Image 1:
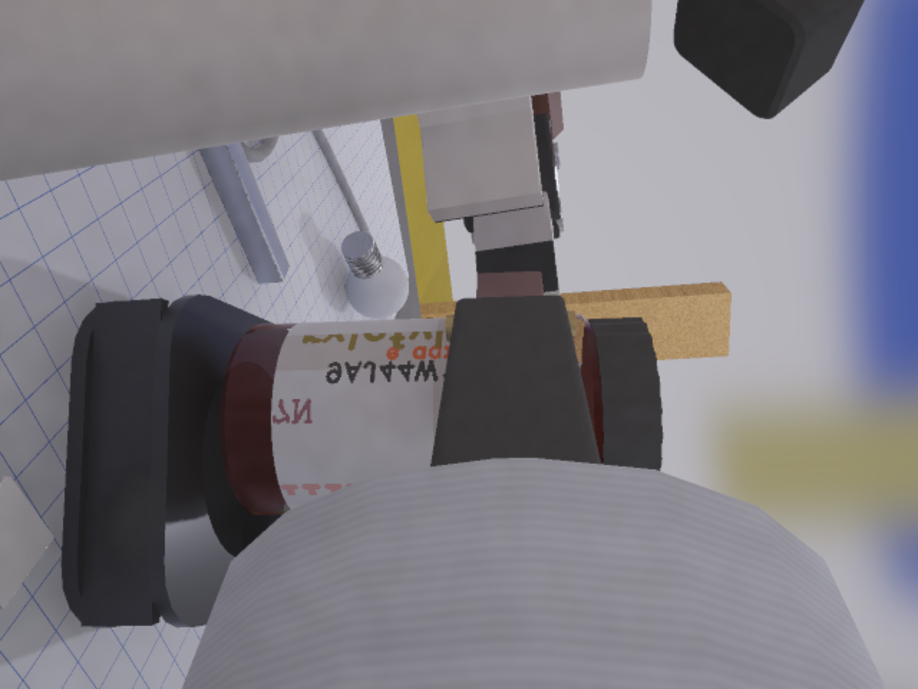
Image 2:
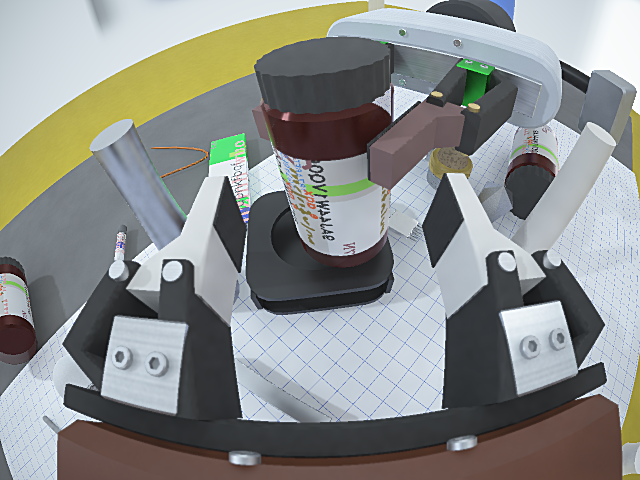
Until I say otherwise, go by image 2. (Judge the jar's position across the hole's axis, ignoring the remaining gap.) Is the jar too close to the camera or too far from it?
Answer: Too close
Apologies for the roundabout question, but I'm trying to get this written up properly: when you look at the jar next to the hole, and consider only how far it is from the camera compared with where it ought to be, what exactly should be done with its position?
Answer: Move it farther from the camera
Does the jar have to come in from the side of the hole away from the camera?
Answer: No
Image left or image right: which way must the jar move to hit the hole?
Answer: Image left
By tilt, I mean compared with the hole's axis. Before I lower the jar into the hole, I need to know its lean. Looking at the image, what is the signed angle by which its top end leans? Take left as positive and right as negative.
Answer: 4°
